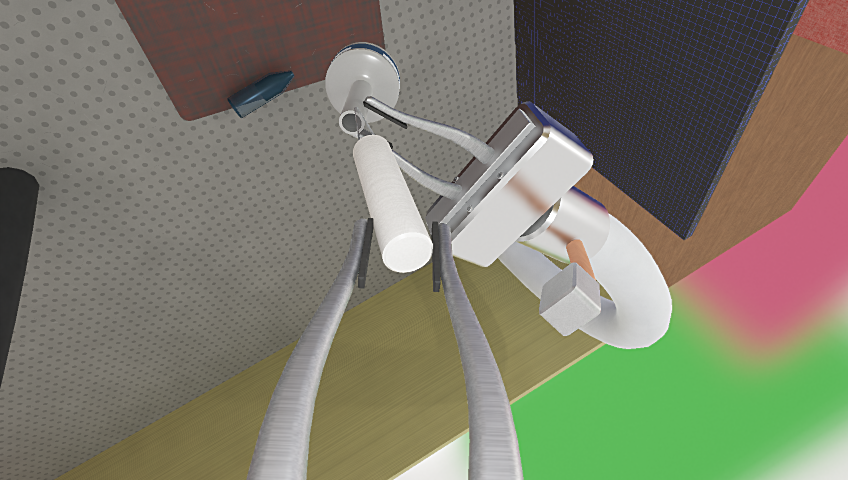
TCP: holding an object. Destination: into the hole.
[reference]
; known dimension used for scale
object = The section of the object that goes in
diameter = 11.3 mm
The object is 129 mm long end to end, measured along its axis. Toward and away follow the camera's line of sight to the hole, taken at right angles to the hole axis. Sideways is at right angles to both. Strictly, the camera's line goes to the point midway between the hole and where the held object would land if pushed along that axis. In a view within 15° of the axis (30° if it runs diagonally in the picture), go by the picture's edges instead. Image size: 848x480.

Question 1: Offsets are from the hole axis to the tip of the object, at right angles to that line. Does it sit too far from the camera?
No.
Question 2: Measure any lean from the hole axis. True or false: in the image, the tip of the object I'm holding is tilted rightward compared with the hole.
False
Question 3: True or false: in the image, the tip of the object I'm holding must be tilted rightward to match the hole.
True
